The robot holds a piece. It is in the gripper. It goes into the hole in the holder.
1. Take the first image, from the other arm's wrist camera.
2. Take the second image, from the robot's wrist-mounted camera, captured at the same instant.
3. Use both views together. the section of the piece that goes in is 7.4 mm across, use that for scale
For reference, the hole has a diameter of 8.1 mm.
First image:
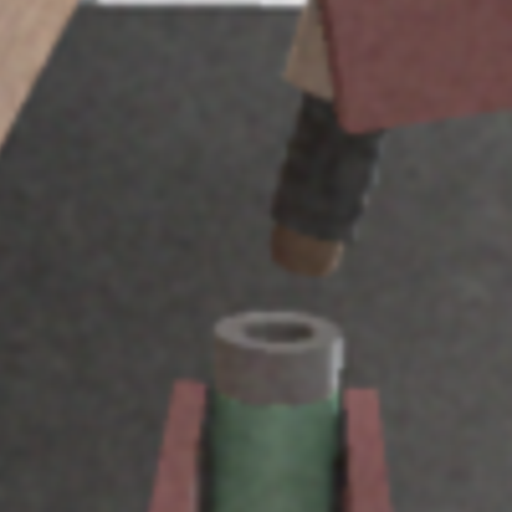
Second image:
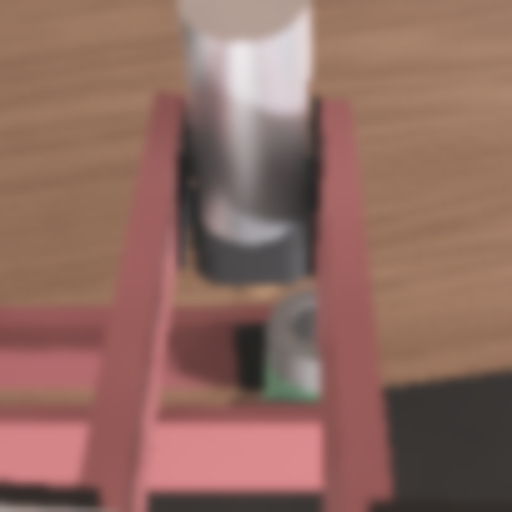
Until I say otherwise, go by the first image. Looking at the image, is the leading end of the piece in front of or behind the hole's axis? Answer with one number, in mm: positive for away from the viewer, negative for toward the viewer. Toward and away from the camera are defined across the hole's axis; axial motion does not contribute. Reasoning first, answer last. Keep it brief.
The first image: leading end at [300, 265], hole at [278, 330]
The second image: leading end at [254, 279], hole at [319, 323]
Let g be the gap along the axis, d the offset away from the first image's camera, and s the offset to the right in the first image
s ≈ 2.1 mm
In the first image it looks 6.9 mm out along the axis: 0.95 g + 0.3 d = 6.9
In the second image it looks -9.3 mm across the axis (right is positive): 1.0 d + 0.08 s = -9.3
Solving: g = 10.3 mm, d = -9.5 mm
Answer: -9.5
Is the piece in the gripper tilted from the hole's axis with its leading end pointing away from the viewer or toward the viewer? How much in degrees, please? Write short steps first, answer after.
If it were straight, the piece would be seen about 75° from end-on
It's seen about 73° from end-on
Its rear end leans 75 - 73 = 2° toward the viewer, so its leading end points away from the viewer
Answer: 2° away
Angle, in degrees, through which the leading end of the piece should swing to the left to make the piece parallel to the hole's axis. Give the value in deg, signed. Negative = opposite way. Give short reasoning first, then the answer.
Leading end at [300, 265]
10 mm back along its center line: [326, 175]
If it were straight, that would be at [304, 170]
The difference has a component of 21.8 px to the right
At about 9.83 px/mm, that's 21.8 / 9.83 = 2.2 mm
Its rear end leans asin(2.2 / 10) = 13° that way, so its leading end points to the left
Answer: -13
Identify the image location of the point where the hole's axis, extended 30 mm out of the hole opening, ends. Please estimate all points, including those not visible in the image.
[289, 65]
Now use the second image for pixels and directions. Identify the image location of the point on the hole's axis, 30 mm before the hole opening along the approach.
[336, 160]
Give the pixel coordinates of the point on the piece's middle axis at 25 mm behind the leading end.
[249, 167]
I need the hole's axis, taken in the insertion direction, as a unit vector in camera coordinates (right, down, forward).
[-0.04, 0.76, 0.64]
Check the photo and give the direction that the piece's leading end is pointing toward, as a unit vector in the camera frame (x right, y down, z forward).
[0.02, 0.60, 0.80]
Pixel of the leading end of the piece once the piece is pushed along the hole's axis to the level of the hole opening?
[252, 331]
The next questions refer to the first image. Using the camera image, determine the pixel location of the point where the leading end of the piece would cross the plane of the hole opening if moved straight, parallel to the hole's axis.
[296, 357]
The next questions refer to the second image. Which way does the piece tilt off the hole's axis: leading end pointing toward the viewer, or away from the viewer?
away
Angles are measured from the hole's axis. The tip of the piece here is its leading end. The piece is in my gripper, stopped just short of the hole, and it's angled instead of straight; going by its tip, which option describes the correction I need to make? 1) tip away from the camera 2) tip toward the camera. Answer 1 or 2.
2
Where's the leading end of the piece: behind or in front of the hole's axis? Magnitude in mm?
2.5 mm in front
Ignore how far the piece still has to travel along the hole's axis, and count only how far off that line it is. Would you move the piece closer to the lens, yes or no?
No
